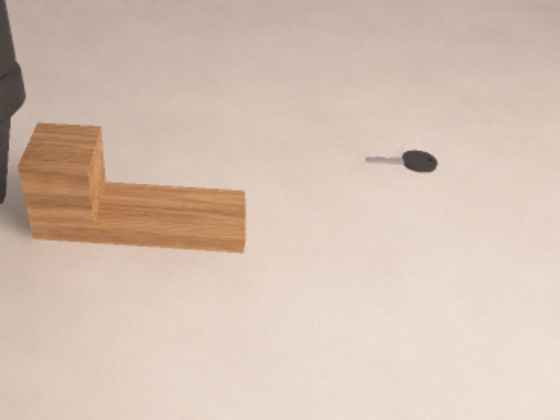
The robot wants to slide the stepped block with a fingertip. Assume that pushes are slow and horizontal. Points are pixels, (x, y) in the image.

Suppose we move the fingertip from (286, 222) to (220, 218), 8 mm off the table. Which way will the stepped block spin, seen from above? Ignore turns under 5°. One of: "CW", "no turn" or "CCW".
no turn
